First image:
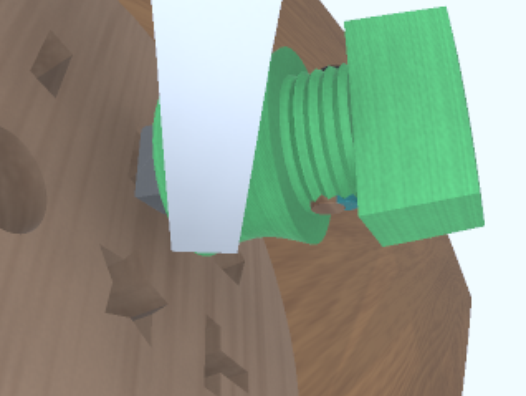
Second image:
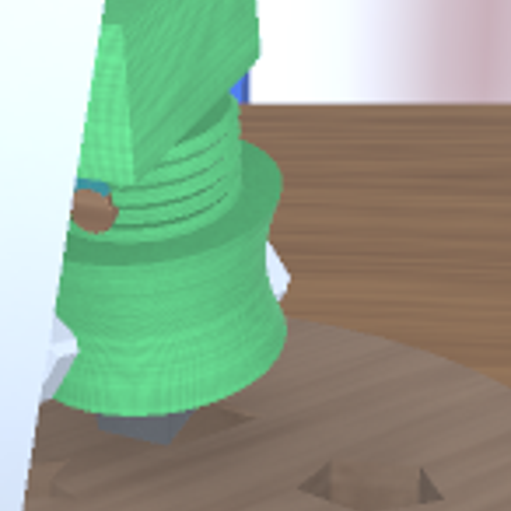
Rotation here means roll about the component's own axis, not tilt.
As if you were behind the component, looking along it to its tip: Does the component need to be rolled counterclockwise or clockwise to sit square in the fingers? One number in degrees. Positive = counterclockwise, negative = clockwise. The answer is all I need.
-22
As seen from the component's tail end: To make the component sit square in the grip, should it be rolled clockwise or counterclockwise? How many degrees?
22 degrees clockwise
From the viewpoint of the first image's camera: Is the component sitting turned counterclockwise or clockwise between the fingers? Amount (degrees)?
22 degrees counterclockwise
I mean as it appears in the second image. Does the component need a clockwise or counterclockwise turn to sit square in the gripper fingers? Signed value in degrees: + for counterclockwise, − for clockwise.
-22
